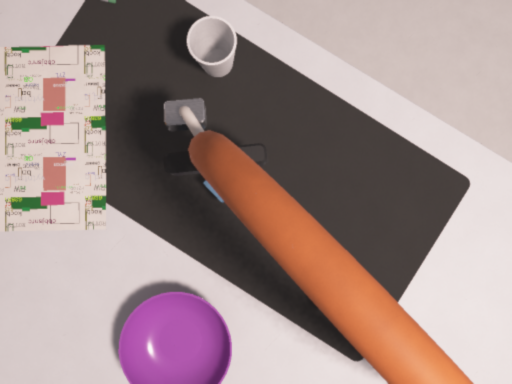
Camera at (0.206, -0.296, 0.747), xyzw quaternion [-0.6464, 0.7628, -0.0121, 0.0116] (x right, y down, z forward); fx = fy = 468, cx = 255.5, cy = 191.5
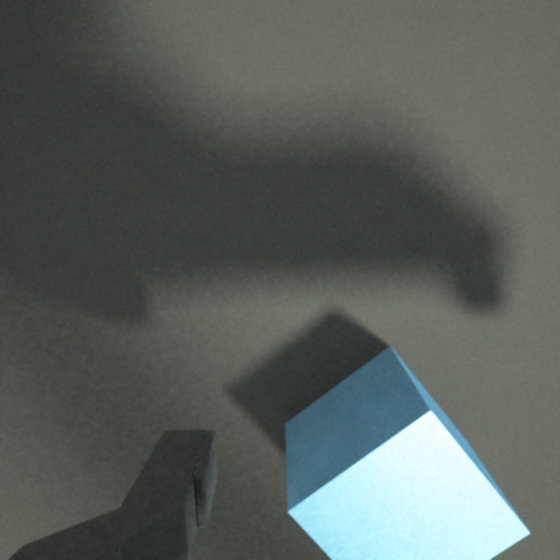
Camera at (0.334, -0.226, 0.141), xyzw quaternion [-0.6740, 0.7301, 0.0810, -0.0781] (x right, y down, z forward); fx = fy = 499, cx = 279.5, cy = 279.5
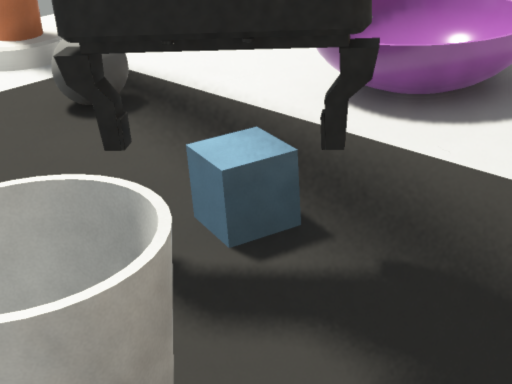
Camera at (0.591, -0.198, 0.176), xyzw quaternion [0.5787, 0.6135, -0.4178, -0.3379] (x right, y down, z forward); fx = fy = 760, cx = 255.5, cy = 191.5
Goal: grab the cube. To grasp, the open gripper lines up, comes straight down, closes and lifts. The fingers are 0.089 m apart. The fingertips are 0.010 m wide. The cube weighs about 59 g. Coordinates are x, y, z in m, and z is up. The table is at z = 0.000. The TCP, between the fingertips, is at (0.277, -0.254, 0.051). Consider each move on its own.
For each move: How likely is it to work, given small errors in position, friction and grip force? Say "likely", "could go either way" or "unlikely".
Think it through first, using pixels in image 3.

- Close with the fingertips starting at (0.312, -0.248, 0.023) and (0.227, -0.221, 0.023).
Open fingertips: (229, 238) and (303, 158)
Their height above the table: 0.023 m
Way in: clear.
The fingers overlap it by 0.017 m from their tips.
They meet a corner or a slope.
That's too steep for friction to hold.
Answer: unlikely

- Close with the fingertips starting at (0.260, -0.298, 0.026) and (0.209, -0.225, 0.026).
Open fingertips: (143, 183) and (297, 141)
Their height above the table: 0.026 m
Way in: clear.
The fingers overlap it by 0.014 m from their tips.
Width at the pads: 0.039 m
Once gripped, the pads press on it head-on.
Weight: about 59 g
Center of mass: (243, 184), 0.019 m horizontally from the middle of where it's gripped
The pads can hold that.
Answer: likely

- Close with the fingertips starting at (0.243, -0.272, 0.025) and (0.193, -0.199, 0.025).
Open fingertips: (200, 171) and (345, 131)
Their height above the table: 0.025 m
Way in: a finger hits the cube at (199, 146).
Answer: unlikely
